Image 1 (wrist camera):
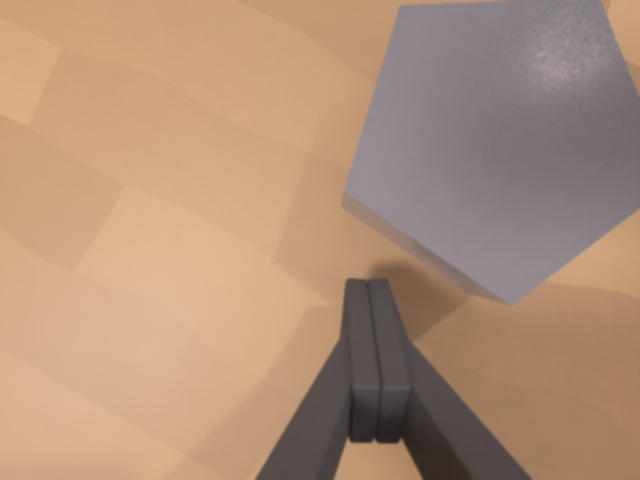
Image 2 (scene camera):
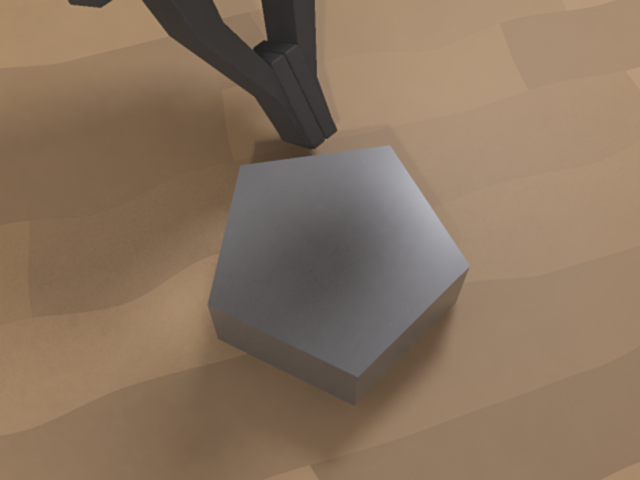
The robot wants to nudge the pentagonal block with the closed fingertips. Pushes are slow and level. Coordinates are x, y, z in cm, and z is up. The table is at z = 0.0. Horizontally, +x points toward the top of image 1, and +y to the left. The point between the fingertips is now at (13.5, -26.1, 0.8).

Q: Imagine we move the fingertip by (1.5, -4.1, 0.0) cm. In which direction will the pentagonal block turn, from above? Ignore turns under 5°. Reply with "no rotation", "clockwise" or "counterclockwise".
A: counterclockwise
